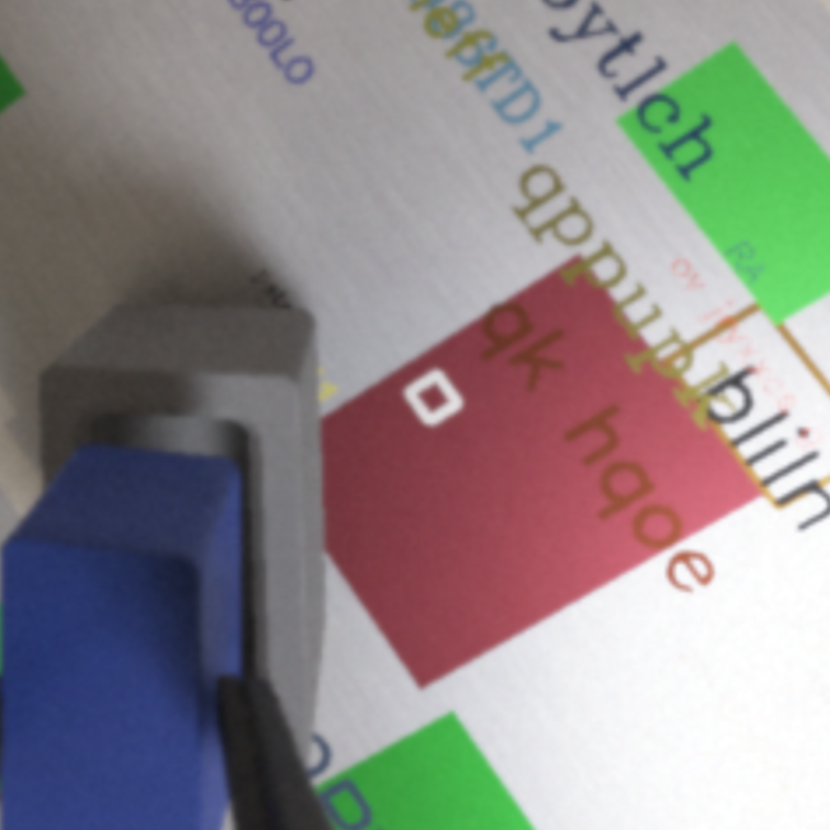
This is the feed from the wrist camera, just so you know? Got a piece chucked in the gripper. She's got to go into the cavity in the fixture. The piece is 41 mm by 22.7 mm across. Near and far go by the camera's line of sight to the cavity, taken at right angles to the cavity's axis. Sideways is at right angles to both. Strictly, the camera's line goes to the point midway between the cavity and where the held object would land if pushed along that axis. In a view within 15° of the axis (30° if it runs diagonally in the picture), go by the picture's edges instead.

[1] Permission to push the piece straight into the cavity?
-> Yes. It's lined up and straight, so slide it straight in.
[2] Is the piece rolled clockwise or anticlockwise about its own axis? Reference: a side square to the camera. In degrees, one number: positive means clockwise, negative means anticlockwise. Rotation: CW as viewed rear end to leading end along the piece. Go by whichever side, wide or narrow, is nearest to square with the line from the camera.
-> -23
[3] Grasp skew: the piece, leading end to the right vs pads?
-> yes
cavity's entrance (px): [169, 566]
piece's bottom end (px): [155, 601]
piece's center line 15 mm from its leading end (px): [129, 661]
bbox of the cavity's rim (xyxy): [86, 416, 256, 722]
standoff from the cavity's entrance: 10 mm
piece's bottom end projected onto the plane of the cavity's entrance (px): [170, 566]
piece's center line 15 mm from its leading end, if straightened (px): [129, 661]
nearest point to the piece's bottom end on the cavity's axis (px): [154, 601]
